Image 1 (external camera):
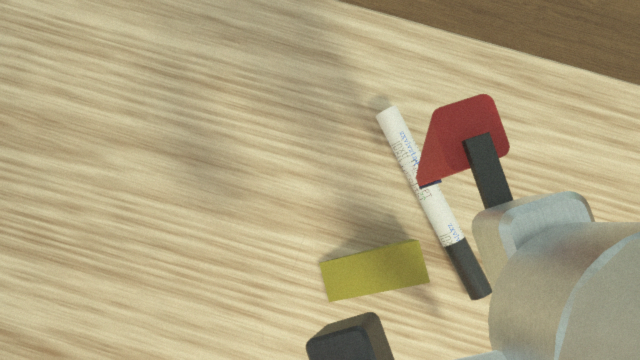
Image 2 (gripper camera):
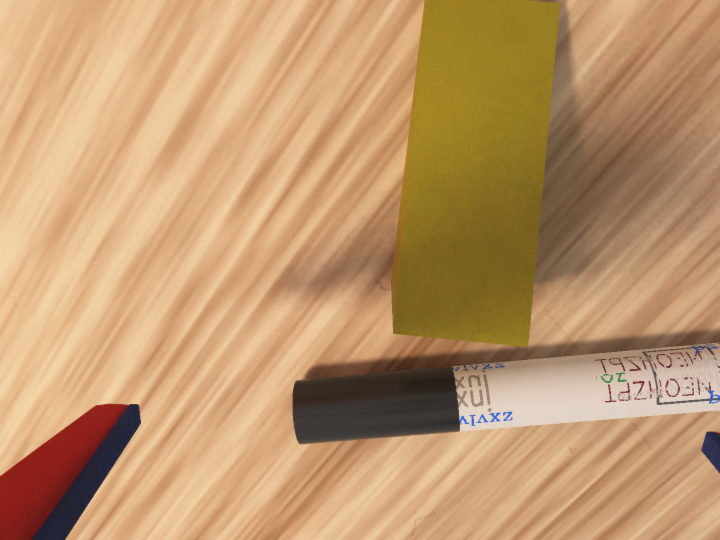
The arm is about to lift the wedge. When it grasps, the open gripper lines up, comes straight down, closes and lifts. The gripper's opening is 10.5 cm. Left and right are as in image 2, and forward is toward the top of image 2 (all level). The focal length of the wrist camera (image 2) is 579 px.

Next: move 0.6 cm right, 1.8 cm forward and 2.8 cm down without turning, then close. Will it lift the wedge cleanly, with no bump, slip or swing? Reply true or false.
true

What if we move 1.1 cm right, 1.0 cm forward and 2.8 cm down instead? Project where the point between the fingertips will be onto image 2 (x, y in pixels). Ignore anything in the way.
(463, 318)
